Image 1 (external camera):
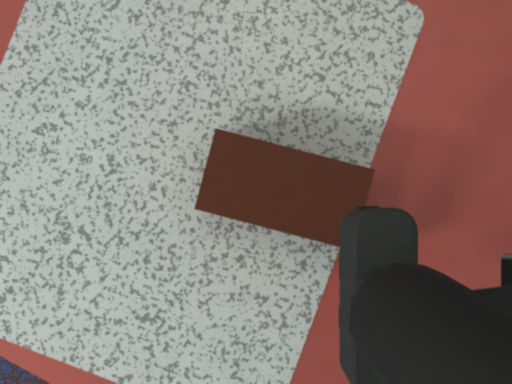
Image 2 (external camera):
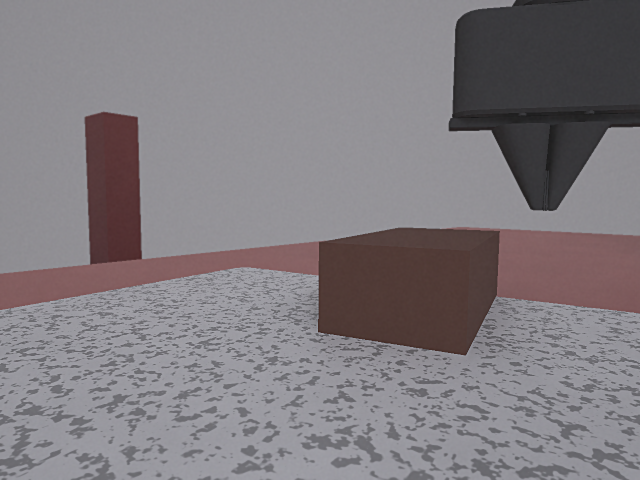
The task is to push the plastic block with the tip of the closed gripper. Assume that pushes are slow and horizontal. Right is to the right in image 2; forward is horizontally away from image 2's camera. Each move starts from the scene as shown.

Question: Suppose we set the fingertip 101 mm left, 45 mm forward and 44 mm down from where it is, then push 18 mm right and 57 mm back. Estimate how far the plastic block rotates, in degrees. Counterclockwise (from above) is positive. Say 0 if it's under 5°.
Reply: -26

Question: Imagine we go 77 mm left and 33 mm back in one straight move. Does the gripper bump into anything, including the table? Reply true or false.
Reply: false

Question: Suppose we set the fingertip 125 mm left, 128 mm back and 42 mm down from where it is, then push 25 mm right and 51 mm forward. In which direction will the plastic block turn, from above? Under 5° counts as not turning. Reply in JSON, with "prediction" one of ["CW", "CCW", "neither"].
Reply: {"prediction": "neither"}

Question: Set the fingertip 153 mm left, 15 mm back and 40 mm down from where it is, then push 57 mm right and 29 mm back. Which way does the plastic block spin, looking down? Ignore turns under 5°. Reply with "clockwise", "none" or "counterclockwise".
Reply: counterclockwise

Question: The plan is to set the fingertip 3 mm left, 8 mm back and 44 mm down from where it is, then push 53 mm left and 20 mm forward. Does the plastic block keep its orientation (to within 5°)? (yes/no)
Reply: no

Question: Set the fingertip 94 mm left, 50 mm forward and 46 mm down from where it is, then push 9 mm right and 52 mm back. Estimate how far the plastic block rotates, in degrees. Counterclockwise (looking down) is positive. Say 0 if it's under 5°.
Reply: -8
